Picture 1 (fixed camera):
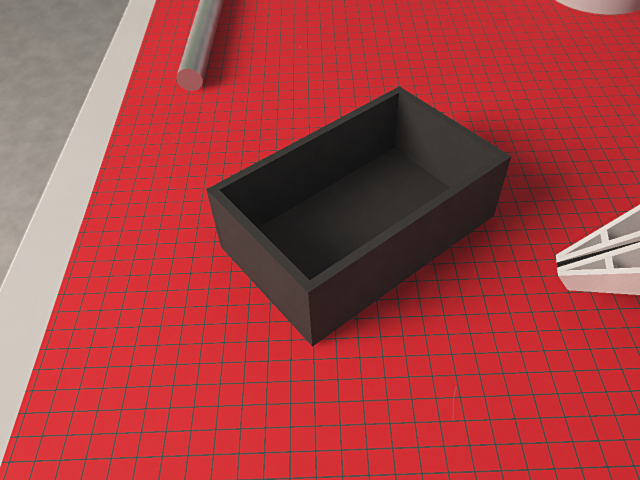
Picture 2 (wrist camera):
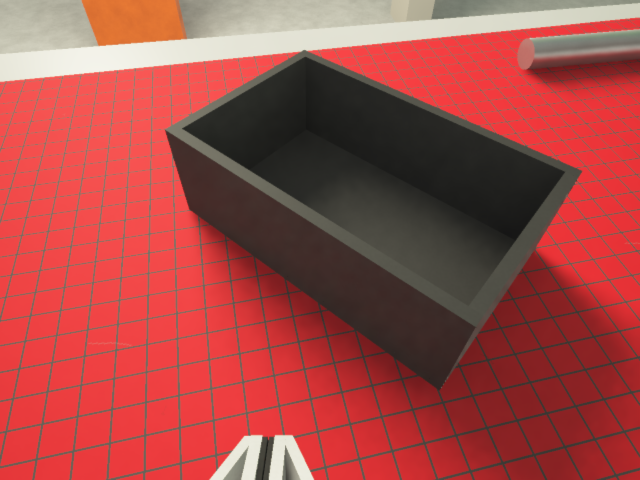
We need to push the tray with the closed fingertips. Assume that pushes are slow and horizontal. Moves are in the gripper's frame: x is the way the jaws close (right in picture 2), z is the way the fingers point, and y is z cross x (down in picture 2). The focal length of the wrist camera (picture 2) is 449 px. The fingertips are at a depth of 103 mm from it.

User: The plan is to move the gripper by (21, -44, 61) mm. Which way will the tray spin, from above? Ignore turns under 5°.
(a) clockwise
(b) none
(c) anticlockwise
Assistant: b
